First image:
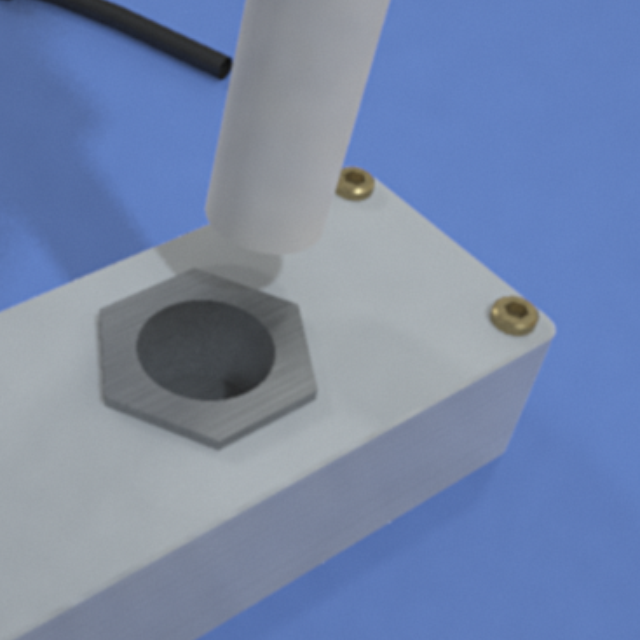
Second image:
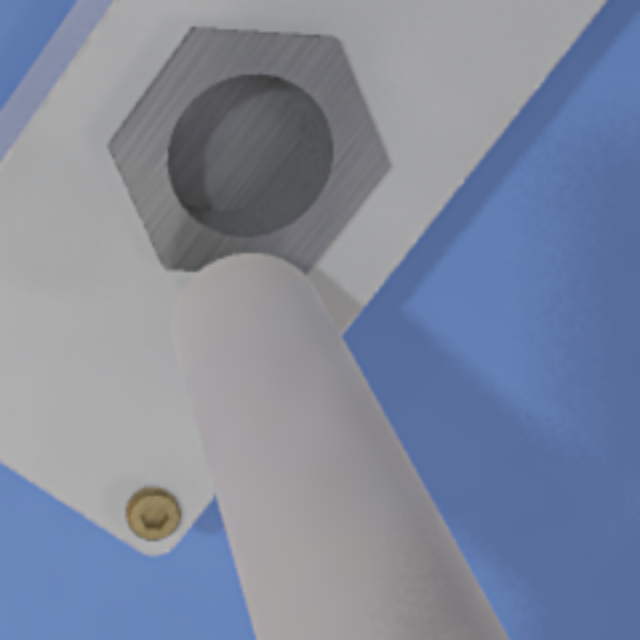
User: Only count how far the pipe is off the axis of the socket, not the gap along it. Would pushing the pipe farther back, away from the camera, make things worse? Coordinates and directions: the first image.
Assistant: Yes
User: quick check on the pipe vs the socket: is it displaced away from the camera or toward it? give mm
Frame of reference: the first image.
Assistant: away from the camera, 16.5 mm
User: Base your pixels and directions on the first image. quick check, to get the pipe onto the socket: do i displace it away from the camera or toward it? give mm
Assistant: toward the camera, 16.5 mm
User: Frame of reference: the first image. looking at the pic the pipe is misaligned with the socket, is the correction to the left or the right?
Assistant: to the left
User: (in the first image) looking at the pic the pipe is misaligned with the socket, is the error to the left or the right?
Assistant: to the right
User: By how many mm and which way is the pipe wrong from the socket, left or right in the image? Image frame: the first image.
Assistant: 5.9 mm right
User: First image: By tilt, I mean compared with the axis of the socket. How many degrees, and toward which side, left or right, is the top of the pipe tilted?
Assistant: 4.7 degrees, right
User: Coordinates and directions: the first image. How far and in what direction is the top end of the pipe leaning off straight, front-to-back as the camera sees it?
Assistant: 4.7° away from the camera
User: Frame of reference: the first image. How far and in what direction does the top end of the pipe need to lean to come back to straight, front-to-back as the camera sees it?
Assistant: 4.7° toward the camera
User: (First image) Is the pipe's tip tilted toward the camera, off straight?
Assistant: Yes.
